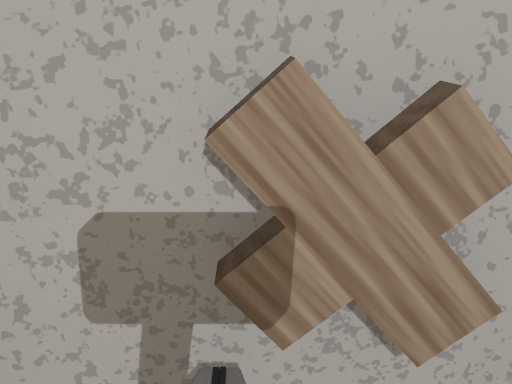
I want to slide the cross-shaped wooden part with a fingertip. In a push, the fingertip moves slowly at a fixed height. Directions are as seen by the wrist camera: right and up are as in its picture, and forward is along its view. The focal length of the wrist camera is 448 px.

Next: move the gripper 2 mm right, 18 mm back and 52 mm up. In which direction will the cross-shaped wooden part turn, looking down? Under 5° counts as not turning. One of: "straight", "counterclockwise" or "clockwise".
clockwise
